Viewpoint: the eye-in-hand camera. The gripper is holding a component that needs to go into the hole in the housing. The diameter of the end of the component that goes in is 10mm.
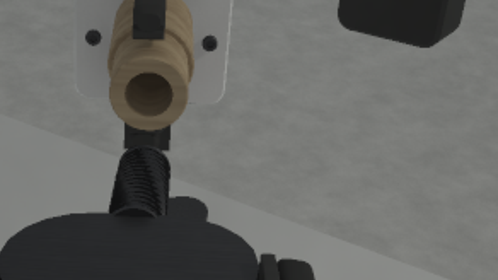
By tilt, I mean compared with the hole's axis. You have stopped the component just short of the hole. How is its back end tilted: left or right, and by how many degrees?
Left, 2°

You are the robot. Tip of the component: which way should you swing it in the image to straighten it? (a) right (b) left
b

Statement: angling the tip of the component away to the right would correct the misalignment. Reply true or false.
false

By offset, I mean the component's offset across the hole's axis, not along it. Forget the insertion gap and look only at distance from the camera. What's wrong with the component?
Too close to the camera.

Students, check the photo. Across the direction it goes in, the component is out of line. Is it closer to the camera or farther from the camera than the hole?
Closer
